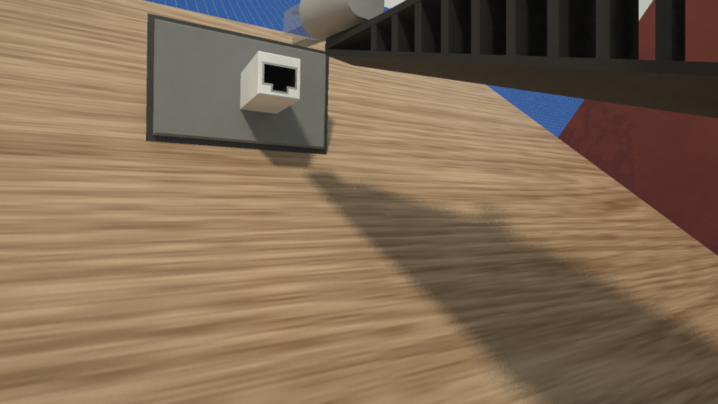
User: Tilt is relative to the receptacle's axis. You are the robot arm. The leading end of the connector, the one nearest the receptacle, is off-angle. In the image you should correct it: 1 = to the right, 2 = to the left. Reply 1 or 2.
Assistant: 1

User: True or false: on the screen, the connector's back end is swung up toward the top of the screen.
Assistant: False

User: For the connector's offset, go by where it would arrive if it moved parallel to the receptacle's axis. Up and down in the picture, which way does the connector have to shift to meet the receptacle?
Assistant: Down
